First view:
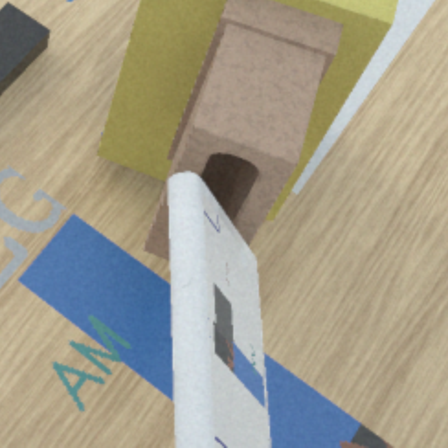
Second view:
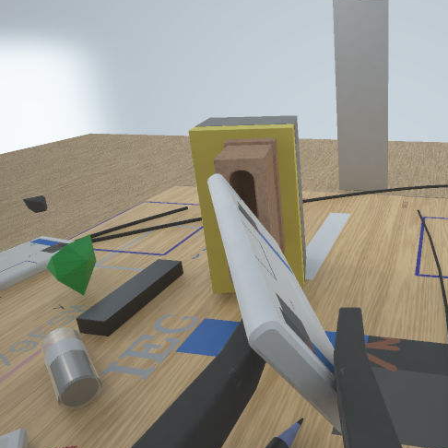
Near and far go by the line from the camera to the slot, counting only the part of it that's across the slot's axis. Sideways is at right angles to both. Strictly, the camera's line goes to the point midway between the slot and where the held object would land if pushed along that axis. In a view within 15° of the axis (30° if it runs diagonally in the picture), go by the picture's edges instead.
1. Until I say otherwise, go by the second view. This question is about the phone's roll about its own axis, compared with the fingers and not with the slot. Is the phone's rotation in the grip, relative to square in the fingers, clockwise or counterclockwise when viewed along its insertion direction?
Counterclockwise
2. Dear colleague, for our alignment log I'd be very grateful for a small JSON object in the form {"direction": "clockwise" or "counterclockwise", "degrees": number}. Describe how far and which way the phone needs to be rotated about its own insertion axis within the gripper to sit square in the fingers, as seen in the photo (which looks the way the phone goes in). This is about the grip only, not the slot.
{"direction": "clockwise", "degrees": 29}
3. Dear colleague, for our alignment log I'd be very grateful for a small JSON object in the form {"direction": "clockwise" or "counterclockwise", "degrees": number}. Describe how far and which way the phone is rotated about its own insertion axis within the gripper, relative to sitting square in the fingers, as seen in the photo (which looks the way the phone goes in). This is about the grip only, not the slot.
{"direction": "counterclockwise", "degrees": 29}
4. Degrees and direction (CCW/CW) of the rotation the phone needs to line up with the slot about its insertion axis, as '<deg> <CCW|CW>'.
29 CW
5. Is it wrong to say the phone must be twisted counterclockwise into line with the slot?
Yes
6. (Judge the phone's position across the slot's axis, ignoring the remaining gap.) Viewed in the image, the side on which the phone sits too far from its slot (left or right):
Left
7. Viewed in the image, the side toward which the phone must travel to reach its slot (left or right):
Right
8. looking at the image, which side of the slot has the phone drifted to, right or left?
left
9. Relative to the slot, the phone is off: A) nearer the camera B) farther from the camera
A
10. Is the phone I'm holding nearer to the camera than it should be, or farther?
It's nearer than it should be.
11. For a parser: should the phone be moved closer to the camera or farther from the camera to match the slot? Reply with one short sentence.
It should be moved farther from the camera.
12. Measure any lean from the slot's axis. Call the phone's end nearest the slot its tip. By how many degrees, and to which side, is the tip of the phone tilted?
16° to the left
